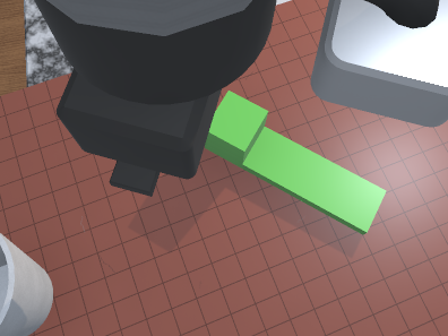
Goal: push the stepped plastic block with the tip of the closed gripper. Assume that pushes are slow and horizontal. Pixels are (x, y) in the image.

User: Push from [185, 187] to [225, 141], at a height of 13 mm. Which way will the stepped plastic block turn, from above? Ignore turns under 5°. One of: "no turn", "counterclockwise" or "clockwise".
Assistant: clockwise
